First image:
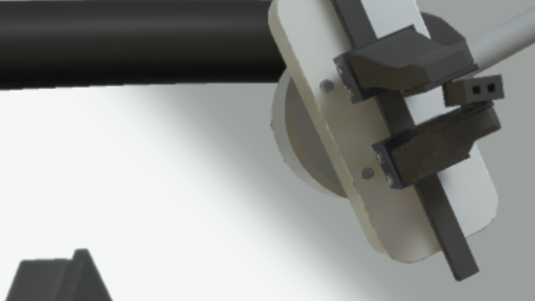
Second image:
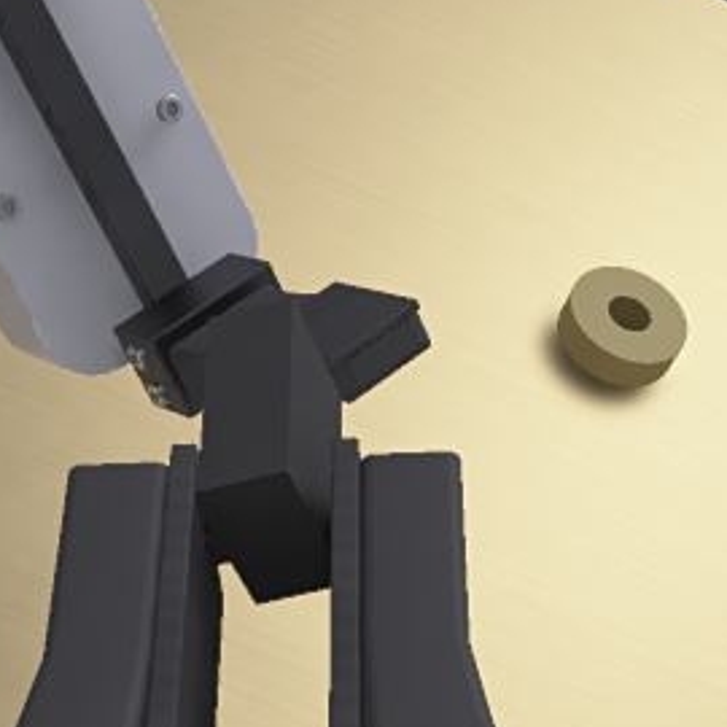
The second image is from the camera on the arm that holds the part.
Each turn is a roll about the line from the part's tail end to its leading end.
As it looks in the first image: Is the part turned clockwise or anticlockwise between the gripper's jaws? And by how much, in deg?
16° clockwise
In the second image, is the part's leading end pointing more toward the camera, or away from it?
Away
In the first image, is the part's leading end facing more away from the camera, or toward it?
Toward
